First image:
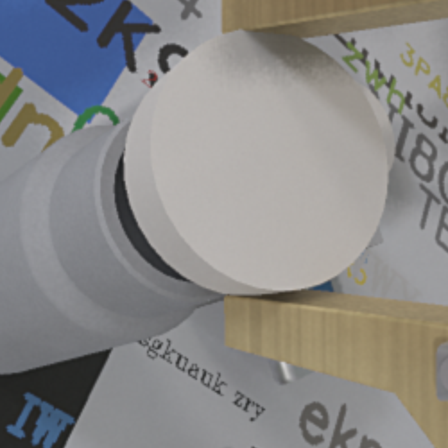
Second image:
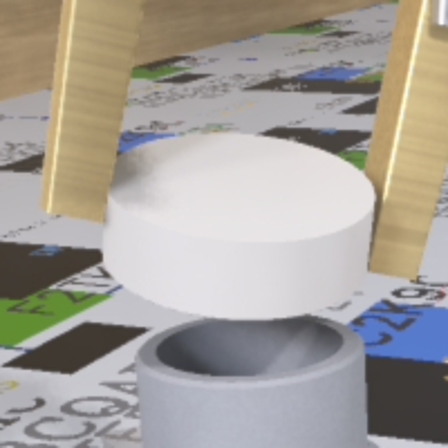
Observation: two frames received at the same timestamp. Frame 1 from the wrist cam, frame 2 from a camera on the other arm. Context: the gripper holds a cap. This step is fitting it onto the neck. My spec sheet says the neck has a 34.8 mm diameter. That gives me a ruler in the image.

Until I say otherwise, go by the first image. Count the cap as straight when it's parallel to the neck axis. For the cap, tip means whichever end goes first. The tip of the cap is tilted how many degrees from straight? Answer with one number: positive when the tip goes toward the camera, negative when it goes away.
-13°
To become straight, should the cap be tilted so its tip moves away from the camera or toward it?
It should be tilted so its tip moves toward the camera.
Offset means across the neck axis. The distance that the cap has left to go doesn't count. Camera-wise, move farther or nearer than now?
Nearer
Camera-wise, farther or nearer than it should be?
Farther
